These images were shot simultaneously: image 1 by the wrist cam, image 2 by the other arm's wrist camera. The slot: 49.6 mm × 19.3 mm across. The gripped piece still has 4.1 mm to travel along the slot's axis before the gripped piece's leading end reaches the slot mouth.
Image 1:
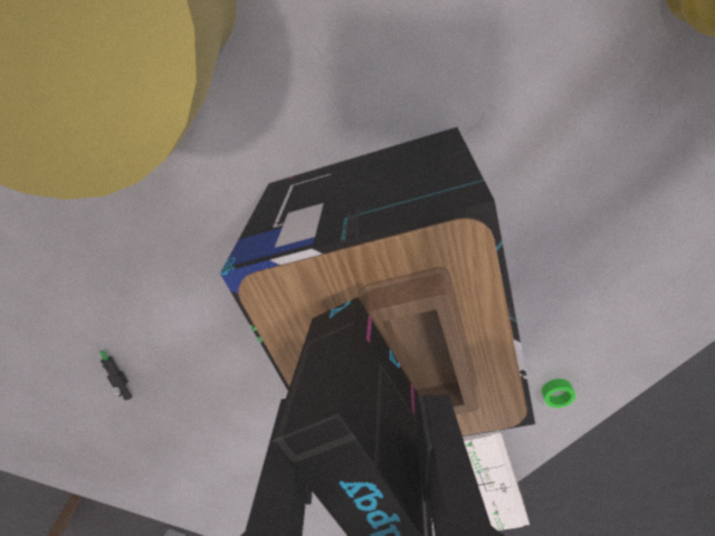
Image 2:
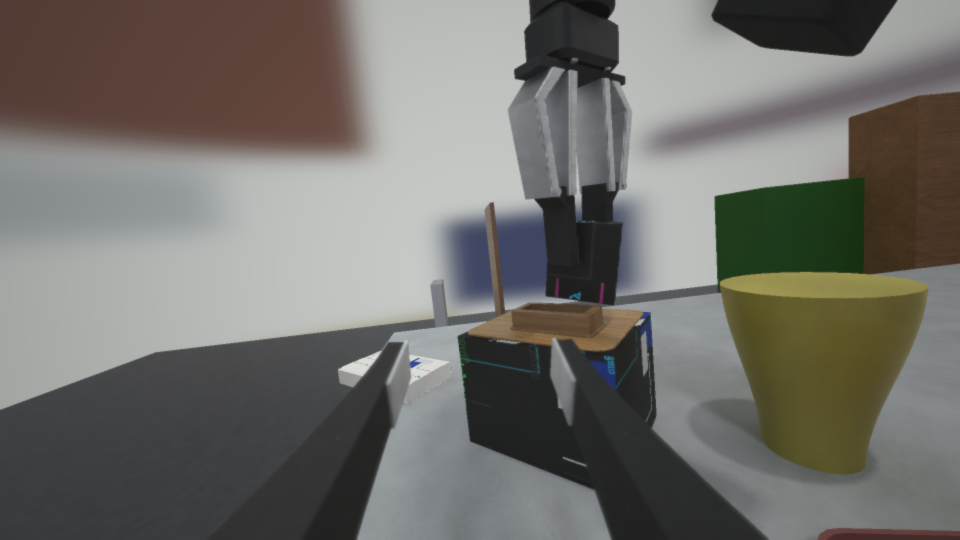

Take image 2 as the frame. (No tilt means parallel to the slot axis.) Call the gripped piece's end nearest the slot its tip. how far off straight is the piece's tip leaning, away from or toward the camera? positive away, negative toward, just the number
+5°
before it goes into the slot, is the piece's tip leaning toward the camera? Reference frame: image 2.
no
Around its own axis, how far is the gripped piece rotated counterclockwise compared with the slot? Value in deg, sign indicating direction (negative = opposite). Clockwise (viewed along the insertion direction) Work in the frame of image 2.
12
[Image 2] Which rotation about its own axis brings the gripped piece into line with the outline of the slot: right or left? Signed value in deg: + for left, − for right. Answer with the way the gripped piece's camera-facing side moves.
12
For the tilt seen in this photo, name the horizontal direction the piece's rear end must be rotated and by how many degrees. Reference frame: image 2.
Left, 8°
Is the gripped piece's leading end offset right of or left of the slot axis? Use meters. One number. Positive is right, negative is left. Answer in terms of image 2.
0.0186
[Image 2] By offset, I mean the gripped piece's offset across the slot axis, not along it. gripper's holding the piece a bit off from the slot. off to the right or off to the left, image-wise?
to the right
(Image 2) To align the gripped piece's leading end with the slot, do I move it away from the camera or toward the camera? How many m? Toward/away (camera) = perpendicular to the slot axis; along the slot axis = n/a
Toward, 0.0116 m
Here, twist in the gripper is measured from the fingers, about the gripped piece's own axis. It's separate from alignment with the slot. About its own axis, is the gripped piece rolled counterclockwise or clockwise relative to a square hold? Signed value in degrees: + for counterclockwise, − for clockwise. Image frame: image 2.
28
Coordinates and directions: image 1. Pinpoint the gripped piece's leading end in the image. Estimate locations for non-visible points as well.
[369, 360]
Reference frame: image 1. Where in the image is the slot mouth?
[426, 365]
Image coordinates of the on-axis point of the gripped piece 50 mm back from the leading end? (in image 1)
[358, 475]
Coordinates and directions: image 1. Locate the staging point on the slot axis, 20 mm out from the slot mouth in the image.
[431, 409]
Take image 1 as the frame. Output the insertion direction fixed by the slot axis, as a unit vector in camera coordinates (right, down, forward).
[0.03, -0.53, 0.85]
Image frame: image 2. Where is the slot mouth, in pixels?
[555, 308]
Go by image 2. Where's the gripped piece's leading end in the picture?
[580, 297]
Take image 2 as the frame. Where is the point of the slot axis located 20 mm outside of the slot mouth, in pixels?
[552, 281]
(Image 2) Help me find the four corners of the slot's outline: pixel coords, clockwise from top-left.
[519, 309], [531, 303], [593, 306], [583, 313]
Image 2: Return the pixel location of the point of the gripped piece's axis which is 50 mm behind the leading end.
[585, 231]
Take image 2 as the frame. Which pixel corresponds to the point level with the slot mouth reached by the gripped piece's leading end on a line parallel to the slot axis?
[580, 303]
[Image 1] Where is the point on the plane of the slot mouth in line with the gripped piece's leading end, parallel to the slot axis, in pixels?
[369, 352]
